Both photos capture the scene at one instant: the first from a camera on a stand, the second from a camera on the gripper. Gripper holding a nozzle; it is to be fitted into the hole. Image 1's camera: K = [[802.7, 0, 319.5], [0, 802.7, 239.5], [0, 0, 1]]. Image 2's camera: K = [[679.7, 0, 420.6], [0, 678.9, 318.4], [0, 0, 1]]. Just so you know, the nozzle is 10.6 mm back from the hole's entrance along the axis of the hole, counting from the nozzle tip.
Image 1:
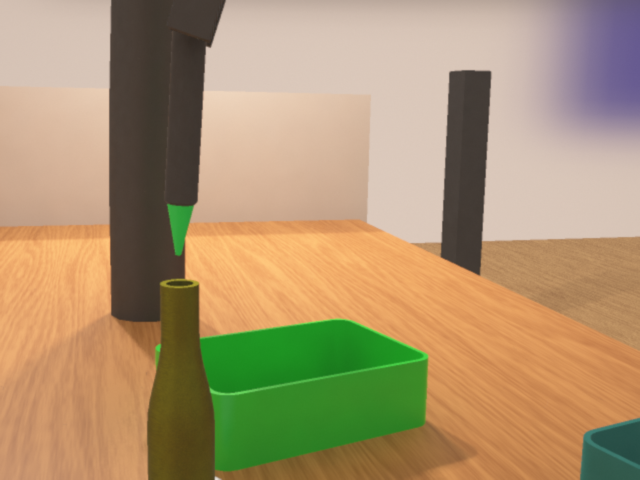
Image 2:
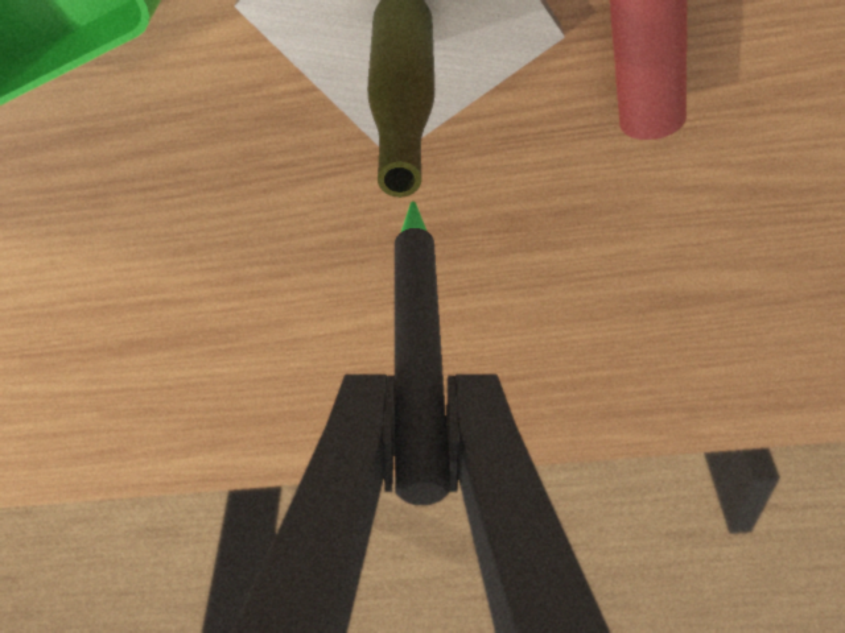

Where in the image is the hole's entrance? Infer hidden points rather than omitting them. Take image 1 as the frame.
(179, 283)
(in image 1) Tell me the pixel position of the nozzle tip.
(178, 254)
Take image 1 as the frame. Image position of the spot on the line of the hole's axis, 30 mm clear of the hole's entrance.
(179, 194)
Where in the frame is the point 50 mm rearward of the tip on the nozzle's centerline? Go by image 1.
(186, 101)
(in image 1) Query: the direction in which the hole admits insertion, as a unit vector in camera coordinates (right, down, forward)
[-0.02, 0.99, 0.17]
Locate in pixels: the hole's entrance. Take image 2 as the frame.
(399, 180)
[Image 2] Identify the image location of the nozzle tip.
(413, 203)
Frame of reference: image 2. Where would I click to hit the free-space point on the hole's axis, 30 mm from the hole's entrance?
(398, 250)
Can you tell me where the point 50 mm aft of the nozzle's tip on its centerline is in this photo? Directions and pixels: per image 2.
(417, 331)
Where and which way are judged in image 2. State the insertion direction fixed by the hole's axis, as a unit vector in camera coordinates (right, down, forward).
[-0.01, -0.76, 0.65]
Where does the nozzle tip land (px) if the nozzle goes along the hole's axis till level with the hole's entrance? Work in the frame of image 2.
(413, 180)
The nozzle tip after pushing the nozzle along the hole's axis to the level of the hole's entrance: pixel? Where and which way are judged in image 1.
(178, 286)
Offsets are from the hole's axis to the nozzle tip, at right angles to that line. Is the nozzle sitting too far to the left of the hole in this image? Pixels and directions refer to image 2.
No
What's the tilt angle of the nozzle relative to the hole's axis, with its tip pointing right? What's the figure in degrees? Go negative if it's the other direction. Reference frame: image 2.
-1
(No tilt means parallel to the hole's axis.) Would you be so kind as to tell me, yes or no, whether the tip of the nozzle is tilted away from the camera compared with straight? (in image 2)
Yes
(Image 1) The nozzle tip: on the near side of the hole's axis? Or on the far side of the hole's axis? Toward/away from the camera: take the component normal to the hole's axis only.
near side
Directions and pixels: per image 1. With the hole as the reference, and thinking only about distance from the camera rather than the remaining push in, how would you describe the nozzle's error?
Closer to the camera than the target
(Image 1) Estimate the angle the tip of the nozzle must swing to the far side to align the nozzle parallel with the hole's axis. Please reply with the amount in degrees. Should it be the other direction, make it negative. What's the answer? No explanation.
-1
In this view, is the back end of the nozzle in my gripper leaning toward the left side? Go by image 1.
No
